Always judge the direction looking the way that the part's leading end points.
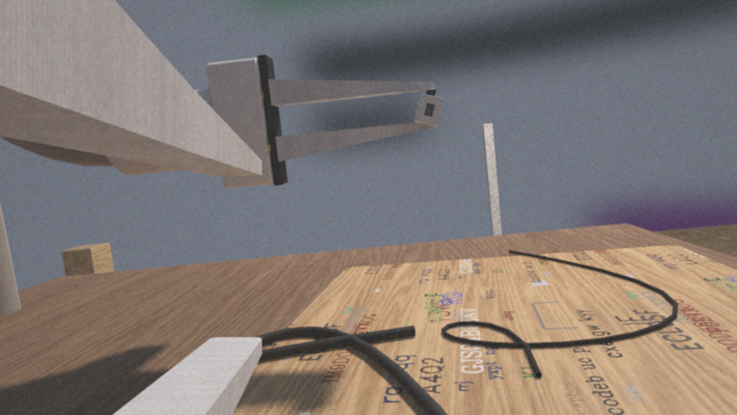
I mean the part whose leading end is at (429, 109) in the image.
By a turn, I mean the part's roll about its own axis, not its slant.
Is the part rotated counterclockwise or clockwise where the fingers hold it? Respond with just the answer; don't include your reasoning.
Counterclockwise
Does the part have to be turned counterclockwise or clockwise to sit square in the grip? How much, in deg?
17.7° clockwise
